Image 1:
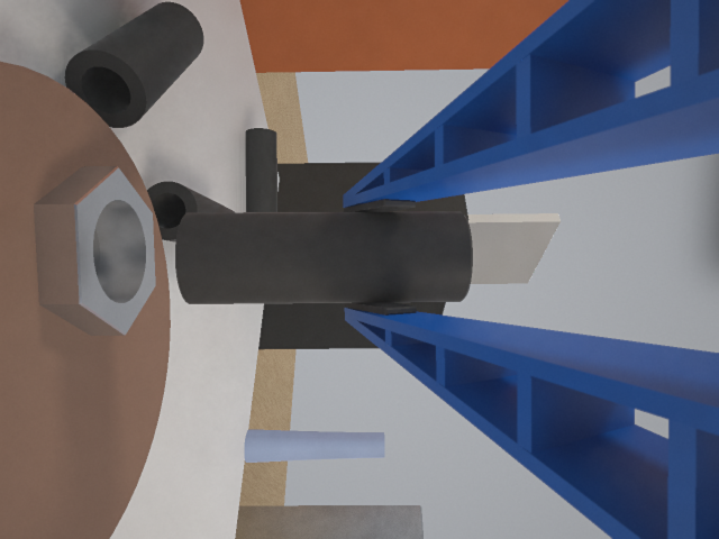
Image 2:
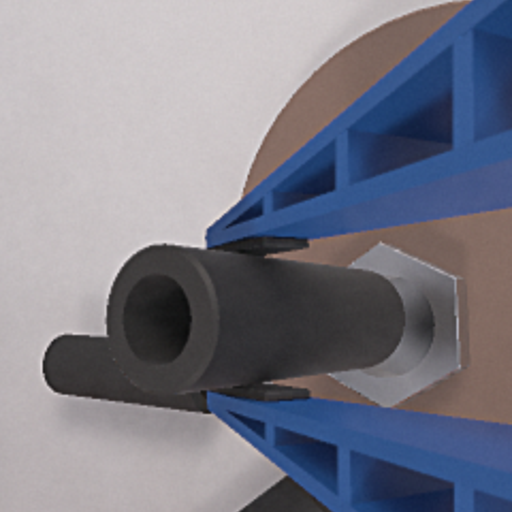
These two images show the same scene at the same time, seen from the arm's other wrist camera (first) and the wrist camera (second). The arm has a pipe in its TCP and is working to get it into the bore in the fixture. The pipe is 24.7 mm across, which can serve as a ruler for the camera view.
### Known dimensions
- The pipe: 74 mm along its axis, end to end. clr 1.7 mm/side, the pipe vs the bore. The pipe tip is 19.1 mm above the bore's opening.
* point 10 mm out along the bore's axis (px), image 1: (159, 251)
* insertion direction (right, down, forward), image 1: [-1.00, 0.01, 0.01]
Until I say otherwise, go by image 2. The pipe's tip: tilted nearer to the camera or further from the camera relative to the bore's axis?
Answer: nearer
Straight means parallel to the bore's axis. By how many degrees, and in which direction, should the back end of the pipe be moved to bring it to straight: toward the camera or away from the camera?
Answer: 2.5°, toward the camera
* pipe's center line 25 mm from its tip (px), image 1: (284, 258)
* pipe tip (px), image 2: (357, 319)
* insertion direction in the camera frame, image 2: [0.56, -0.03, 0.83]
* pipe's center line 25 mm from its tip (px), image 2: (307, 319)
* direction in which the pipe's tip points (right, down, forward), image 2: [0.60, -0.02, 0.80]
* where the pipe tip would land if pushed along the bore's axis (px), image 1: (121, 259)
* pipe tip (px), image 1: (191, 258)
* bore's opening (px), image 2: (383, 326)
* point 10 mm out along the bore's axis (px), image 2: (368, 327)
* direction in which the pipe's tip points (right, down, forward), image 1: [-1.00, 0.01, -0.03]
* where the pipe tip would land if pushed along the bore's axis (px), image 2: (386, 318)
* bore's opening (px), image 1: (122, 251)
